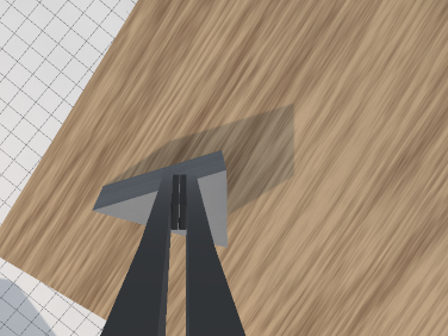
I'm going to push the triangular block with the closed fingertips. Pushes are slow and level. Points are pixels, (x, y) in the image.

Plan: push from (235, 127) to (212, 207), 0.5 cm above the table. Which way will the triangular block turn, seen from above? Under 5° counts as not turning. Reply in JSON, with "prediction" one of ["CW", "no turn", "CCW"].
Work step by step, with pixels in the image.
In the image, it goes mostly down.
The center of mass is at (182, 196). Projected to the push's height, it's at (182, 188).
The push's line passes right of the center of mass.
Pushing down, right of the center of mass, turns it clockwise.
Answer: {"prediction": "CW"}
